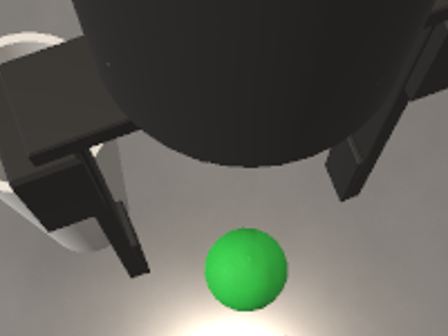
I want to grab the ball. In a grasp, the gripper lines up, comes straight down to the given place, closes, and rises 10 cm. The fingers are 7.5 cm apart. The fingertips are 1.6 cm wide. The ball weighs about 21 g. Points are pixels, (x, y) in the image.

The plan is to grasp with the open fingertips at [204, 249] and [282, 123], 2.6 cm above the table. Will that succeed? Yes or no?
No
